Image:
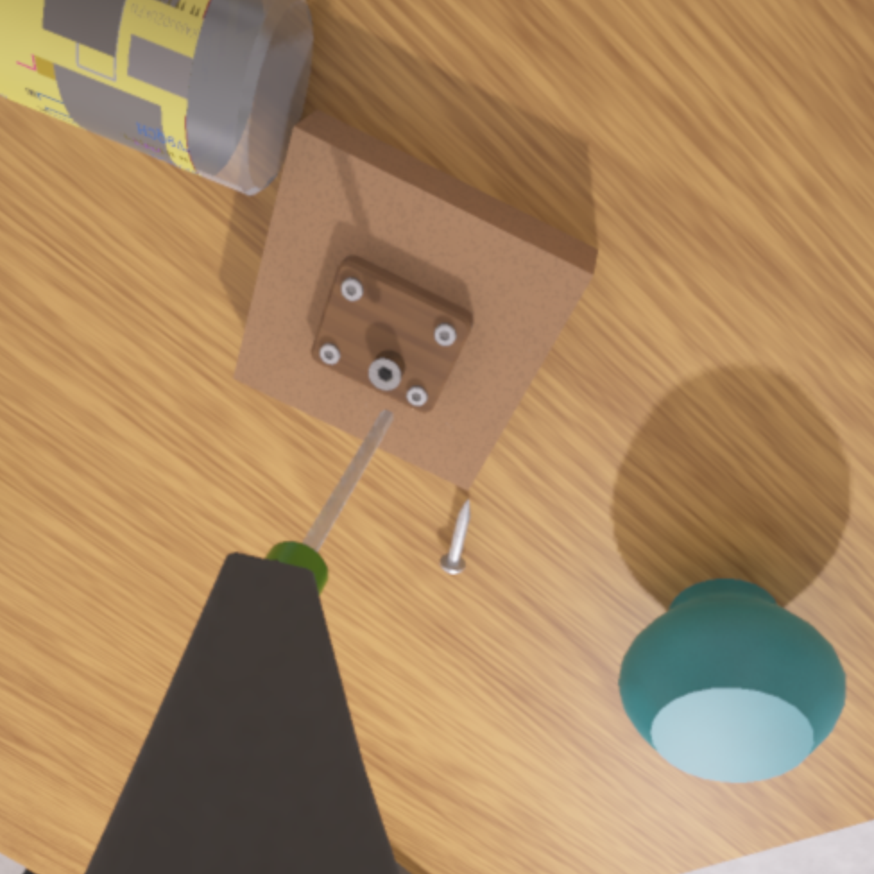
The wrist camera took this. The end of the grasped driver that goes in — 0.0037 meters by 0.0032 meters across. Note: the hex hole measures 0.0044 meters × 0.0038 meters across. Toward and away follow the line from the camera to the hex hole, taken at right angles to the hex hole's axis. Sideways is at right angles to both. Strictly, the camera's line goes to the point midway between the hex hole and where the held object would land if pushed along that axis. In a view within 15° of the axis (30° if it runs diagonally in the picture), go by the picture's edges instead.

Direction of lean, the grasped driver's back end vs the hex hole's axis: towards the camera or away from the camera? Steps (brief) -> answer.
If it were straight, the grasped driver would be seen about 33° from end-on
It's seen about 30° from end-on
Its back end leans 33 - 30 = 3° towards the camera, so its tip points away from the camera
=> Towards

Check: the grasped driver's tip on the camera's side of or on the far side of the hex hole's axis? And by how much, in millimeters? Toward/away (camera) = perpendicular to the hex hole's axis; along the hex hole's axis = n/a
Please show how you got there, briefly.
Tip at (387, 415), hex hole at (384, 374)
Gap along the axis ≈ 11.3 mm
Pushed straight in, it lands at (398, 394)
Its miss has a component of 9.9 px away from the camera
Scale that way ≈ 3.36 px/mm
Offset = 9.9 / 3.36 = 2.9 mm
=> Far side, 2.9 mm

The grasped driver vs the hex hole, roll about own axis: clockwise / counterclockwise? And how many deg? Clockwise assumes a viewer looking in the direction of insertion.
Hard to tell from this view: probably between 21 degrees clockwise and 13 degrees counterclockwise. A closer look or another angle would help.

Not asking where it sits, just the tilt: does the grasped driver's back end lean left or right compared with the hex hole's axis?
Left
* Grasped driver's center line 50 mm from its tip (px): (324, 522)
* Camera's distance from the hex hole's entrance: 21.1 cm
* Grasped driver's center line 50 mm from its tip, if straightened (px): (325, 535)
